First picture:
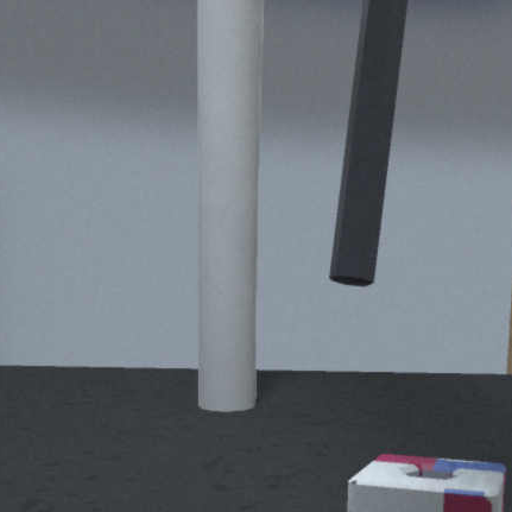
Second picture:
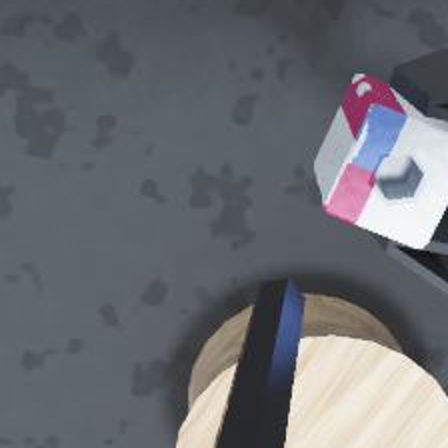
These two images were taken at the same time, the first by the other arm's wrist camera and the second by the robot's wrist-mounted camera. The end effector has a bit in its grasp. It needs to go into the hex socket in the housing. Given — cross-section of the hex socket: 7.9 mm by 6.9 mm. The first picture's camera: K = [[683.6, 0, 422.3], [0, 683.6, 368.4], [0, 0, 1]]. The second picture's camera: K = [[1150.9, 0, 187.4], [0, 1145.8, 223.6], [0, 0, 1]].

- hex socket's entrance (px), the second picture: (399, 179)

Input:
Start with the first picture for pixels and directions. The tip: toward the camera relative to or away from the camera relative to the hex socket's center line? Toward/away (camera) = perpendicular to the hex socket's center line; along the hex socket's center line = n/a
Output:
away

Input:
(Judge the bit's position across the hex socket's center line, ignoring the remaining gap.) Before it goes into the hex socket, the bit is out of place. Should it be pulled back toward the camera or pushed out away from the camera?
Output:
Pulled back
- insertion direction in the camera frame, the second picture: [0.03, -0.32, 0.95]
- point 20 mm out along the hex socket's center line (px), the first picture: (439, 321)
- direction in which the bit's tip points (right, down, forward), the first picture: [-0.12, 0.99, -0.04]
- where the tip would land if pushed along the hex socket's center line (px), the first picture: (345, 443)
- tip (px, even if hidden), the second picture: (279, 301)
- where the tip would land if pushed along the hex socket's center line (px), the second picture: (272, 238)

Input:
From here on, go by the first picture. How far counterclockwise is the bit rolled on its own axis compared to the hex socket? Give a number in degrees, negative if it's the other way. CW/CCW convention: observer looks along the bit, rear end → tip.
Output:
4

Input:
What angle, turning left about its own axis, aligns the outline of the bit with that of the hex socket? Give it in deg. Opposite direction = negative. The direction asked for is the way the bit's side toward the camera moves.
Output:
4
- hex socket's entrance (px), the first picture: (432, 471)

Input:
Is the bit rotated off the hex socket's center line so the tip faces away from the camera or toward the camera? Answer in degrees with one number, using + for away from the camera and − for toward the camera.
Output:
-7
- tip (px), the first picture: (351, 282)
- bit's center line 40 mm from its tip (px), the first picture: (381, 32)
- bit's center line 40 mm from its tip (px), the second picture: (254, 417)

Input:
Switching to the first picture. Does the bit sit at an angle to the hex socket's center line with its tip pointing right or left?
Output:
left

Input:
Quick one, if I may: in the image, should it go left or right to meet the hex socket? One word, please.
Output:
right
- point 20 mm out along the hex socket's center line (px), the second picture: (419, 221)
